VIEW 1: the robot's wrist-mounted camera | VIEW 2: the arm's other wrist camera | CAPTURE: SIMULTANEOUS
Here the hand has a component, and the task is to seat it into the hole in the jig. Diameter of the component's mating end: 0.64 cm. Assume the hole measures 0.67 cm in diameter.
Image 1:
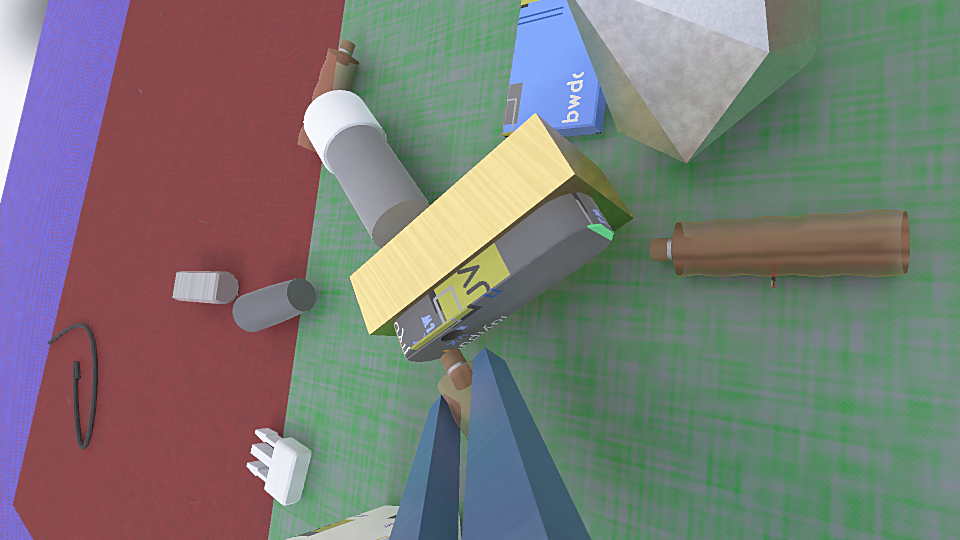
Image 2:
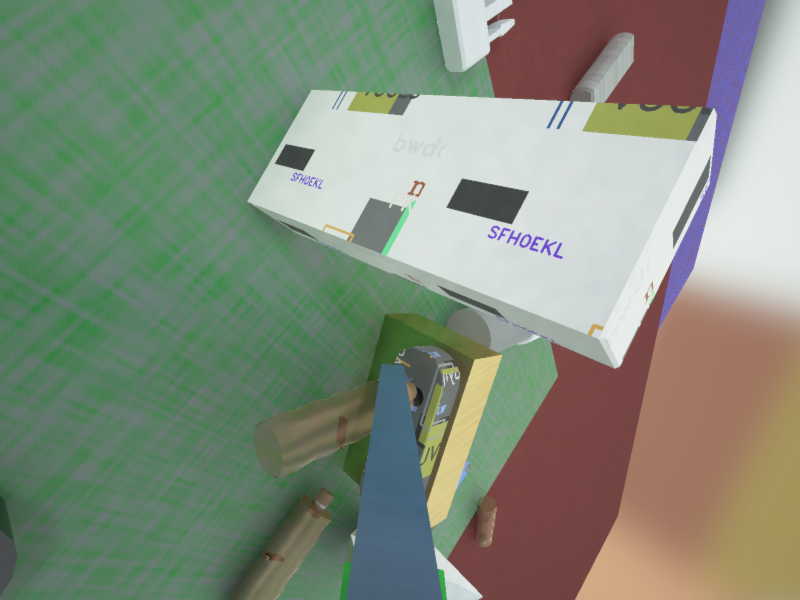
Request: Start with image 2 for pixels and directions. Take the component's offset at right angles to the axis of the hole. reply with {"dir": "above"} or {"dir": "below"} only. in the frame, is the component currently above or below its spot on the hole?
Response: {"dir": "above"}
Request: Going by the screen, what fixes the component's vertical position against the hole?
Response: Bring it lower
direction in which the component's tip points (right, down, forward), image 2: [0.68, -0.12, 0.72]
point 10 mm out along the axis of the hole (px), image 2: (396, 401)
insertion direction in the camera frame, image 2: [0.65, 0.02, 0.76]
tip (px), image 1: (449, 354)
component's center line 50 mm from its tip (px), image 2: (281, 444)
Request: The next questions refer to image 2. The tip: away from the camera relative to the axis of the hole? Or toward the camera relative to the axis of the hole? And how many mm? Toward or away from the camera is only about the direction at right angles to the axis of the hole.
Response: toward, 2 mm
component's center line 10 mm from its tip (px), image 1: (466, 383)
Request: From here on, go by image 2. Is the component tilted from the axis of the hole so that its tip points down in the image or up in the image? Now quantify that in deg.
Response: up, 7°
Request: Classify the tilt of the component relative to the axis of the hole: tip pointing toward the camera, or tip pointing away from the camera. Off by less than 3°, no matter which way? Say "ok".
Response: toward
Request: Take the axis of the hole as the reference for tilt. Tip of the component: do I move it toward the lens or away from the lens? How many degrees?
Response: Away from the lens, 5°
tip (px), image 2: (410, 390)
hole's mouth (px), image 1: (452, 335)
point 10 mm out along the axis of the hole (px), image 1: (465, 366)
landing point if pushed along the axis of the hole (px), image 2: (418, 388)
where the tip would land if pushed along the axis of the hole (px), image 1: (444, 341)
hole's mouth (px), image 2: (415, 396)
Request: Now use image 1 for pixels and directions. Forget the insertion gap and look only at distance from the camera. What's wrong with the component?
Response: Too far from the camera.
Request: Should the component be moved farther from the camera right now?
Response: No
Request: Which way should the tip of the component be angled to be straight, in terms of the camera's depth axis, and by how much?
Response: Toward the camera, 5°
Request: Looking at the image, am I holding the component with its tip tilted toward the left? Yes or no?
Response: Yes
